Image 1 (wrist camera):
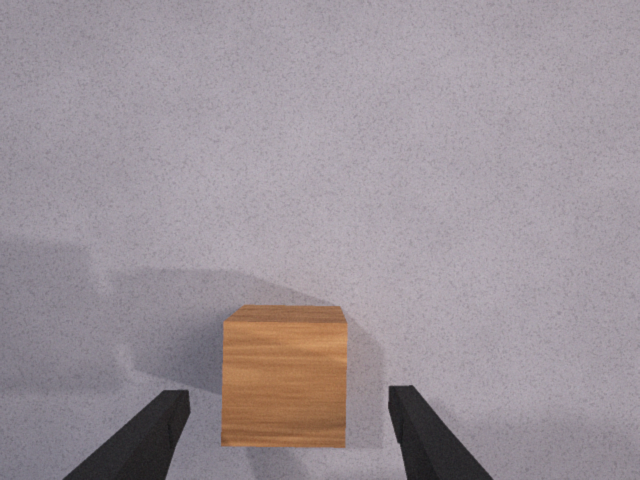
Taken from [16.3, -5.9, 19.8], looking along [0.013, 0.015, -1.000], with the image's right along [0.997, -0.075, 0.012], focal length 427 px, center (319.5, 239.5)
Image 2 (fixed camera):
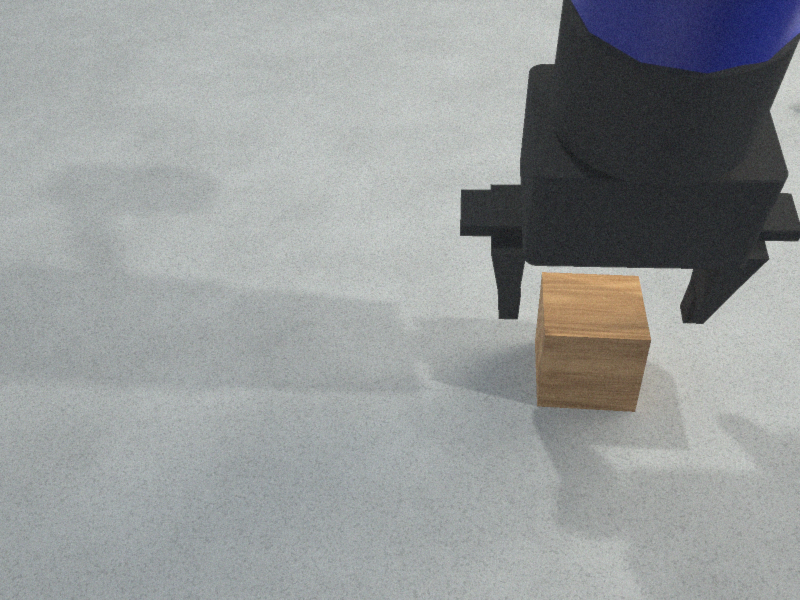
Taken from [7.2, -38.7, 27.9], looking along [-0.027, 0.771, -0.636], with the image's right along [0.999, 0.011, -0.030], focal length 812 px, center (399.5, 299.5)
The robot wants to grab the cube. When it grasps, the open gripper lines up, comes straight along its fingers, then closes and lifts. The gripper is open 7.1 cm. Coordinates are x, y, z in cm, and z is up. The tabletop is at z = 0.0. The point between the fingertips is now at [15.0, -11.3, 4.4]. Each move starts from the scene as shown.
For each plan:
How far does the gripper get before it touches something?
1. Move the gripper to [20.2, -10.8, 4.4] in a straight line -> About 1.2 cm
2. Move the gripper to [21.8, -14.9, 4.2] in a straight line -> About 1.3 cm
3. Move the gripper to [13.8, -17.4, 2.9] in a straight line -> All the way
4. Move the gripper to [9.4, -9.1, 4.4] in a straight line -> About 1.6 cm
